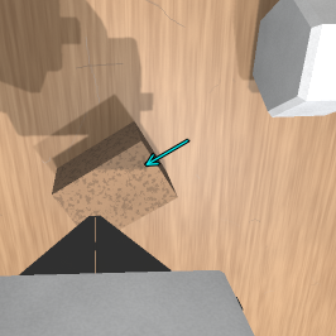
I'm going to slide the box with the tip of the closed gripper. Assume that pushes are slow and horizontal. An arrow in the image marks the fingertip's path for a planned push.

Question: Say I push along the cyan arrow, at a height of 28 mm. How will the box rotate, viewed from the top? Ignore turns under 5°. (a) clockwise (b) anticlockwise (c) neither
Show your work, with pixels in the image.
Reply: The push goes from (187, 140) to (147, 164).
In the image, it goes mostly left.
The center of mass is at (113, 182). Projected to the push's height, it's at (114, 189).
The push's line passes through the center of mass.
Pushing left, through the center of mass, slides it with almost no turn.
Answer: c
